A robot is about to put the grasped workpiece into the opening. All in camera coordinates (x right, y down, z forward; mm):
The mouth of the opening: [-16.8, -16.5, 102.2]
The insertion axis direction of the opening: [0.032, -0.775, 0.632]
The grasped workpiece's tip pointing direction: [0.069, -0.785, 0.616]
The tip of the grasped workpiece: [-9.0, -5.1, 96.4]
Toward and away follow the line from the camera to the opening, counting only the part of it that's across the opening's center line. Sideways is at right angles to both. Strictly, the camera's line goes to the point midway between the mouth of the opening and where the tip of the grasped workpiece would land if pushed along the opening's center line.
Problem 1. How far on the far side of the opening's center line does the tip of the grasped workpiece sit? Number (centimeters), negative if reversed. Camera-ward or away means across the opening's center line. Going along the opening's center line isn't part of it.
0.09
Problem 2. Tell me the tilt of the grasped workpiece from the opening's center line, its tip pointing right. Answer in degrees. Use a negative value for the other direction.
2
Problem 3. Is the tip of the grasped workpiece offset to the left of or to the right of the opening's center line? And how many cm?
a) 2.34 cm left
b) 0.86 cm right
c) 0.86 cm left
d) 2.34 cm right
b
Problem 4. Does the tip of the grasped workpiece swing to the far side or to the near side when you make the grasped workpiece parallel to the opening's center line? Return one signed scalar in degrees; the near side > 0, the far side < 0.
-1
